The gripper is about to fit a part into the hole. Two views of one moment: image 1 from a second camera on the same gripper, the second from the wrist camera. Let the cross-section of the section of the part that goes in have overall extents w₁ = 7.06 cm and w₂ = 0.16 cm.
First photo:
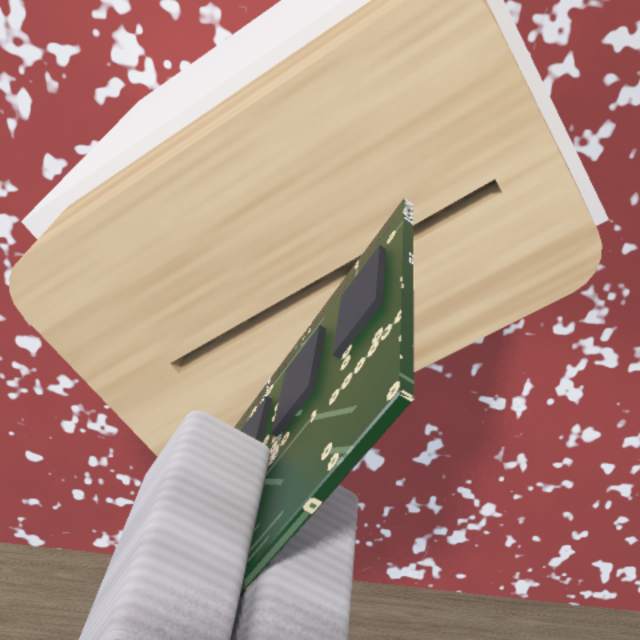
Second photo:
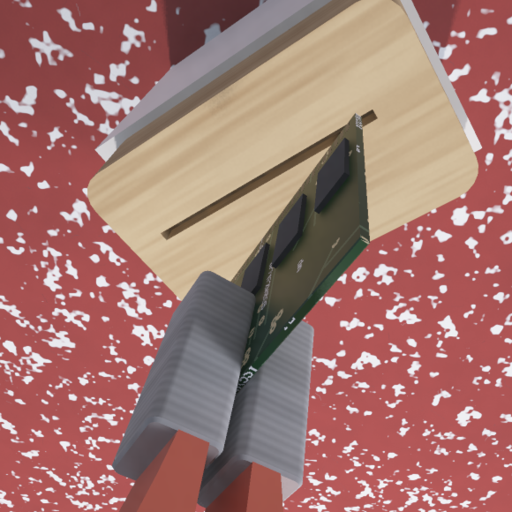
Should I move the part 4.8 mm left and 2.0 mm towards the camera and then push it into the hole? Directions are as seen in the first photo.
No. That move goes the wrong way. Twist the part 23 degrees clockwise, as seen from its rear end. Move the part 4.8 mm right and 2.0 mm towards the camera. Then slide it straight in.
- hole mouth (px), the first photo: x=324, y=283
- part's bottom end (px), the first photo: x=273, y=381
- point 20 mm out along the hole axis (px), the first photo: x=314, y=337
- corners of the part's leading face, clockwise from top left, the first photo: x=397, y=205, x=407, y=212, x=178, y=517, x=170, y=513
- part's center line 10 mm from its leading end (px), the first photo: x=264, y=418
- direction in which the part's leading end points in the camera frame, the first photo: [0.02, -0.58, 0.81]
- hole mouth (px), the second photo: x=261, y=179
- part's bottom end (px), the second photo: x=266, y=238
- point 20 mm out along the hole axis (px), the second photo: x=251, y=215
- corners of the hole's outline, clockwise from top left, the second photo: x=161, y=232, x=371, y=109, x=376, y=119, x=167, y=239
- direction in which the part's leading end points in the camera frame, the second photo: [0.02, -0.59, 0.81]
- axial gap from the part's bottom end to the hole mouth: 32.3 mm
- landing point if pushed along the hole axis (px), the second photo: x=280, y=177
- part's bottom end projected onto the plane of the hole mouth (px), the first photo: x=296, y=287

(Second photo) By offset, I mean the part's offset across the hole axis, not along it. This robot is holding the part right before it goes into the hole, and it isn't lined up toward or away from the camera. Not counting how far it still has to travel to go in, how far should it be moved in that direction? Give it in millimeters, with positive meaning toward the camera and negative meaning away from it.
-2.2 mm
